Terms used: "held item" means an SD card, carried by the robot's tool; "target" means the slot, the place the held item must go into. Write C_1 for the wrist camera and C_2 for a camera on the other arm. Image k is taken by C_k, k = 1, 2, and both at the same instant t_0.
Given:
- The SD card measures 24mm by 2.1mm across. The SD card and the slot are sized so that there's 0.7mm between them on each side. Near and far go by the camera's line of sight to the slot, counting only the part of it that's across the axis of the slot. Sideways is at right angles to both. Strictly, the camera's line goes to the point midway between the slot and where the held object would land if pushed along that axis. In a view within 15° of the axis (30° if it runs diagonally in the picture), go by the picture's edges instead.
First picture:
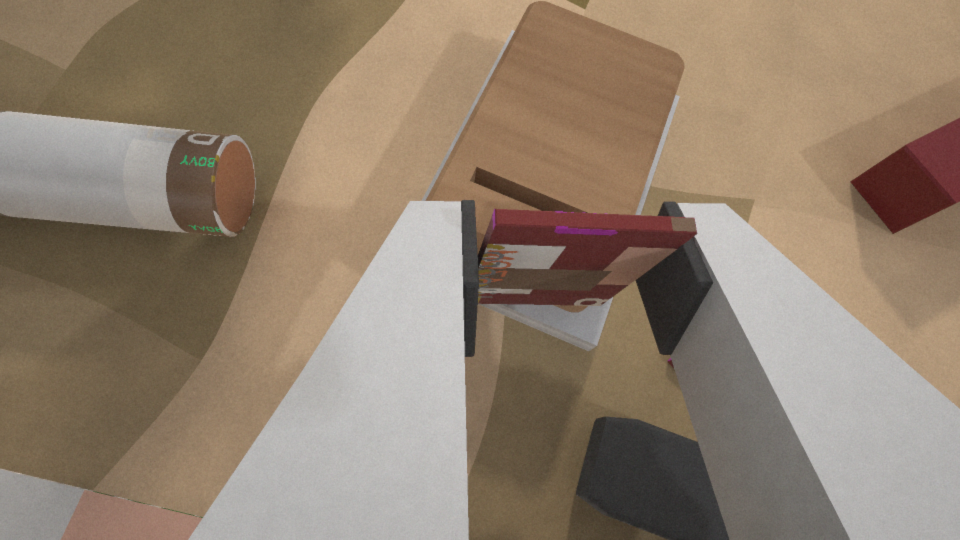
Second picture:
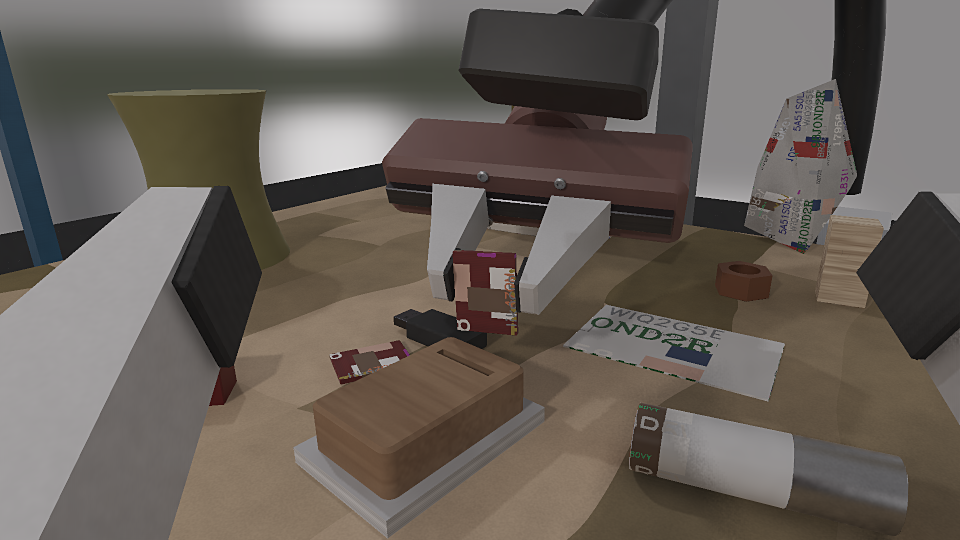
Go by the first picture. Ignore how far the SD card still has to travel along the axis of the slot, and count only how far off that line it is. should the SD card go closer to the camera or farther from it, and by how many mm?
farther from the camera, 19.4 mm
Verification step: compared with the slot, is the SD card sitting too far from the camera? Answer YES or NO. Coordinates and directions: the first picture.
NO
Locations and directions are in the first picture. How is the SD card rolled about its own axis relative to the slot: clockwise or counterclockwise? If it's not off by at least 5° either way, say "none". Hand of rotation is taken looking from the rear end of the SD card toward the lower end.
counterclockwise
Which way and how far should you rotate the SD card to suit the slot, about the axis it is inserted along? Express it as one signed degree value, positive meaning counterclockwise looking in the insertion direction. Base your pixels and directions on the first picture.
-24°
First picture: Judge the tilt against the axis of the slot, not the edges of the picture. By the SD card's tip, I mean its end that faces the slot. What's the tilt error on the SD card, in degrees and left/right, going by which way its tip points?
3° left
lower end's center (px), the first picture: (533, 299)
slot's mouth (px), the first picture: (533, 198)
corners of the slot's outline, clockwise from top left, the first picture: (476, 166), (598, 216), (592, 231), (469, 180)
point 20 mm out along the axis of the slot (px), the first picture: (558, 136)
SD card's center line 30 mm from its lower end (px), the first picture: (592, 228)
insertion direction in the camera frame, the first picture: [-0.10, 0.35, 0.93]
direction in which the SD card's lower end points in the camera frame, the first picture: [-0.14, 0.33, 0.93]
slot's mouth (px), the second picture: (464, 361)
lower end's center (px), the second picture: (487, 331)
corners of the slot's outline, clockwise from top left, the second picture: (436, 352), (443, 349), (494, 372), (488, 376)
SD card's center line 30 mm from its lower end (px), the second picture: (484, 257)
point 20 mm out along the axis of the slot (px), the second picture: (463, 310)
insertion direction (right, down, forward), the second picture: [0.01, 0.94, 0.34]
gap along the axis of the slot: 2.2 mm
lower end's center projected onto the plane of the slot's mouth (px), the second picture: (487, 337)
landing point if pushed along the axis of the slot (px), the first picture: (531, 302)
